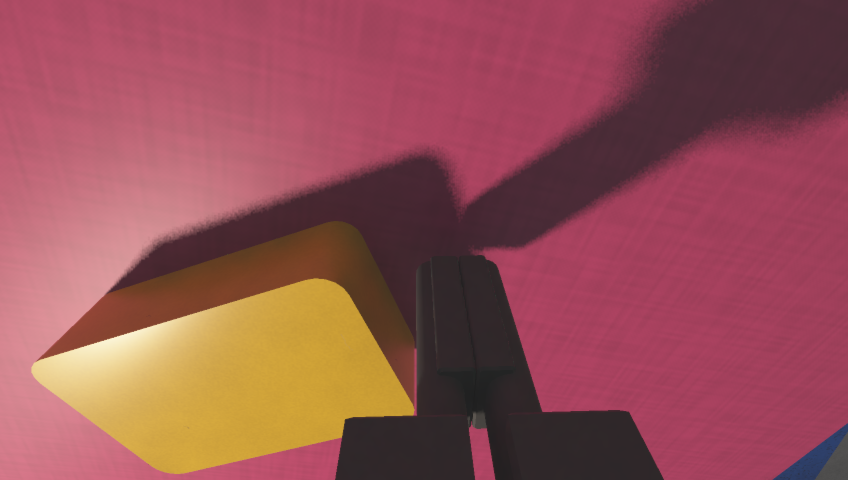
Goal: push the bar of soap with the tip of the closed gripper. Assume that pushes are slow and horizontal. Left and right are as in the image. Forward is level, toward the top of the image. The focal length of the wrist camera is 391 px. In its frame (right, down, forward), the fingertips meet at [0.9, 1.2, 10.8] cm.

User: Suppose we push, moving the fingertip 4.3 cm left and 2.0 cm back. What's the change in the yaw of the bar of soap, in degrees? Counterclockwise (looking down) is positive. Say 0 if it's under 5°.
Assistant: 0
